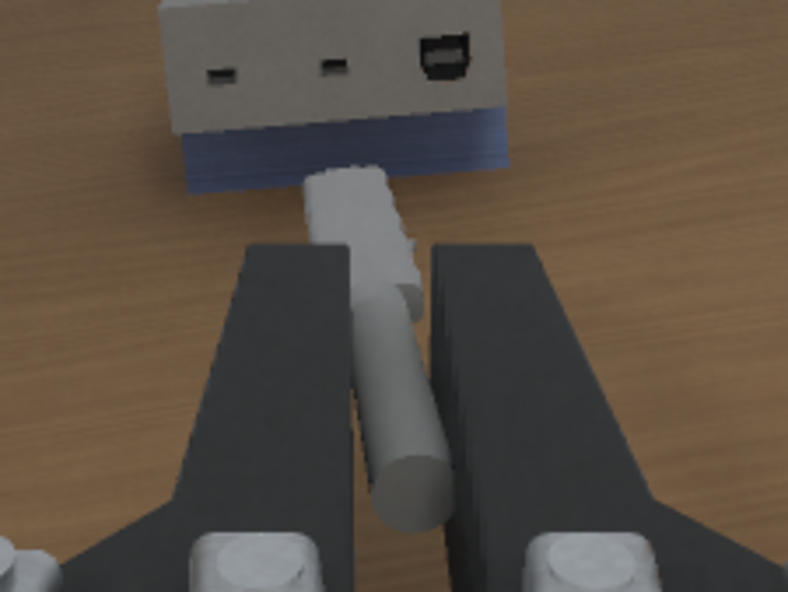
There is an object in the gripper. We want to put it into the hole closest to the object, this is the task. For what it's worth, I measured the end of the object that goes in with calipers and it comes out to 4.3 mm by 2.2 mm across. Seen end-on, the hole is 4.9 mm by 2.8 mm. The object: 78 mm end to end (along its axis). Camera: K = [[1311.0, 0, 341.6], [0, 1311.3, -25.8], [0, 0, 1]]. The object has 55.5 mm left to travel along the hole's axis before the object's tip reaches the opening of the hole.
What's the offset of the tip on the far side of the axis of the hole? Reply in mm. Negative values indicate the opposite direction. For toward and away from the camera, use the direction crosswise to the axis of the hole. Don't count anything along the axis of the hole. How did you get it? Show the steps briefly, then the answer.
Tip at [342, 176], hole at [333, 67]
Gap along the axis ≈ 55.5 mm
Pushed straight in, it lands at [342, 62]
Its miss has a component of 5.7 px towards the camera
Scale that way ≈ 5.62 px/mm
Offset = 5.7 / 5.62 = 1.0 mm
Answer: -1.0
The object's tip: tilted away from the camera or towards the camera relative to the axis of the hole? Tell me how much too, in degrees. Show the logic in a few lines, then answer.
If it were straight, the object would be seen about 20° from end-on
It's seen about 17° from end-on
Its rear end leans 20 - 17 = 3° towards the camera, so its tip points away from the camera
Answer: Away, 3°
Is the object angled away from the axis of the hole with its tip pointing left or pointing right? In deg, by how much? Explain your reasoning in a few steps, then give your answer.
Tip at [342, 176]
50 mm back along its center line: [378, 332]
If it were straight, that would be at [342, 366]
The difference has a component of 35.3 px right
At about 10.79 px/mm, that's 35.3 / 10.79 = 3.3 mm
Its rear end leans asin(3.3 / 50) = 4° that way, so its tip points left
Answer: Left, 4°
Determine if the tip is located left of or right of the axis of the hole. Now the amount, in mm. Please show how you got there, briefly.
Tip at [342, 176], hole at [333, 67]
Gap along the axis ≈ 55.5 mm
Pushed straight in, it lands at [342, 62]
Its miss has a component of 9.0 px right
Scale that way ≈ 5.82 px/mm
Offset = 9.0 / 5.82 = 1.5 mm
Answer: Right, 1.5 mm
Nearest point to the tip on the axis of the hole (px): [330, 183]
